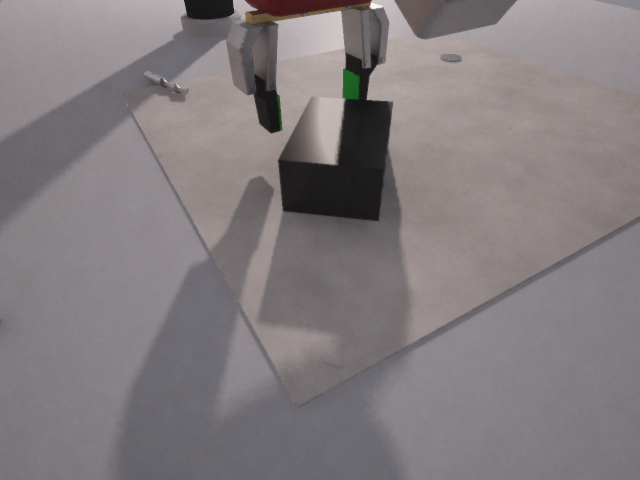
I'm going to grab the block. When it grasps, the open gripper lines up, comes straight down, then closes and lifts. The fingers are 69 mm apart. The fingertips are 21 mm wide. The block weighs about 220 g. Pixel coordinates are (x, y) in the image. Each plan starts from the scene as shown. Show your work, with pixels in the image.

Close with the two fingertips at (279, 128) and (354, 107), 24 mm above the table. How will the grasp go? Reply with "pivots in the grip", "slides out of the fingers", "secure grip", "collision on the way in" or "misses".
Way in: clear.
The fingers overlap it by 14 mm from their tips.
They meet a corner or a slope.
That's too steep for friction to hold.
Answer: slides out of the fingers

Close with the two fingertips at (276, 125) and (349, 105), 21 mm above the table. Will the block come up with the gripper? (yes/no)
Way in: clear.
The fingers overlap it by 17 mm from their tips.
They meet a corner or a slope.
That's too steep for friction to hold.
Answer: no

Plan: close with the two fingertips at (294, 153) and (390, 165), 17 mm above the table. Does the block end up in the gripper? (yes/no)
Way in: clear.
The fingers overlap it by 21 mm from their tips.
Width at the pads: 64 mm
Once gripped, the pads press on it about 5° from head-on.
Weight: about 220 g
Center of mass: (341, 152), 5 mm horizontally from the middle of where it's gripped
The pads can hold that.
Answer: yes
